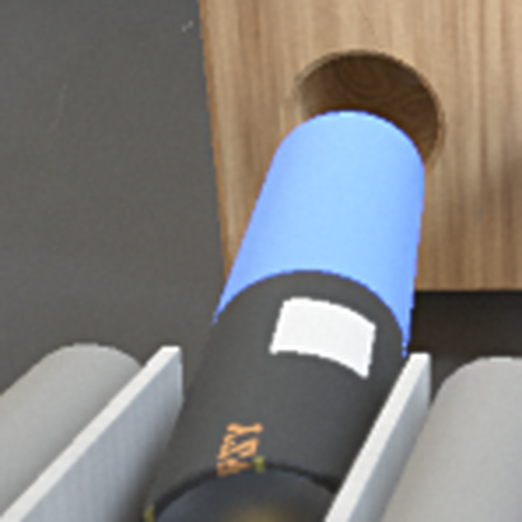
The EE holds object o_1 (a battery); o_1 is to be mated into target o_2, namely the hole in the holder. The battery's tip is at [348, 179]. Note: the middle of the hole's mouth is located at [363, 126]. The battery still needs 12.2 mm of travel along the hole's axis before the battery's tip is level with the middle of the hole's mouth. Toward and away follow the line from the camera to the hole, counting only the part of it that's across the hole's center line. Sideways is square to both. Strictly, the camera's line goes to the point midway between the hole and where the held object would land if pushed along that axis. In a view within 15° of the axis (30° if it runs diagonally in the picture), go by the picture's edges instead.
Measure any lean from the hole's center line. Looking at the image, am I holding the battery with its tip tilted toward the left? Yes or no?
Yes
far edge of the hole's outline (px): [334, 185]
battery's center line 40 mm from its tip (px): [284, 452]
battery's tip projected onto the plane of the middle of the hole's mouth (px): [373, 126]
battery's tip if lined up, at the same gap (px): [337, 178]
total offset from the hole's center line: 1.1 mm
